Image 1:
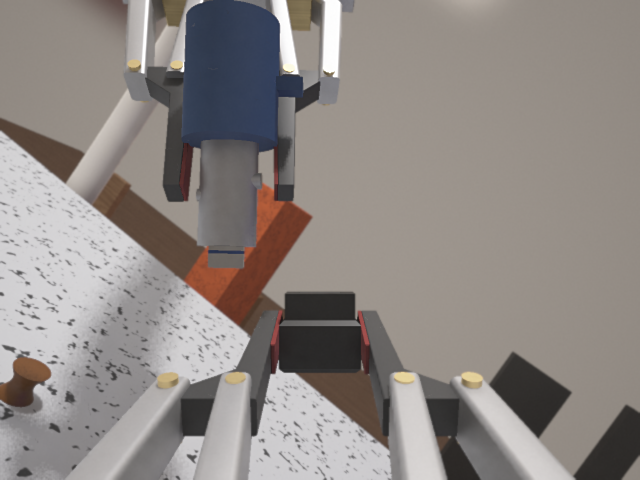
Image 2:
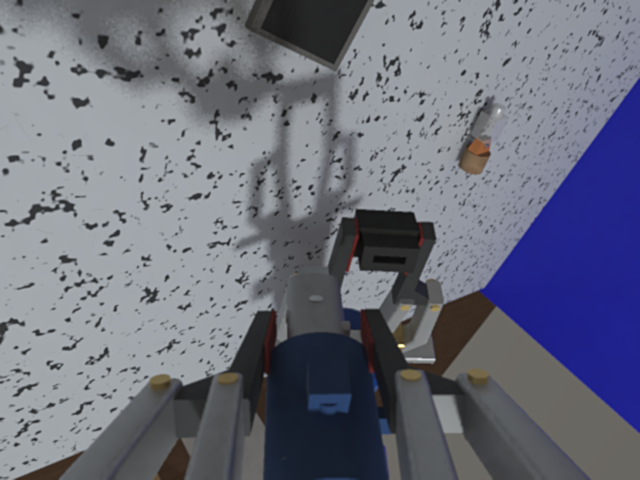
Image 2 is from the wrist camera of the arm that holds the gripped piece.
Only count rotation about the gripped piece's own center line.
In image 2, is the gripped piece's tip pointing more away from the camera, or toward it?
Away
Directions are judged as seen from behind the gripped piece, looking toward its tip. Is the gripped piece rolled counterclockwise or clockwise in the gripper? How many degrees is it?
5° clockwise
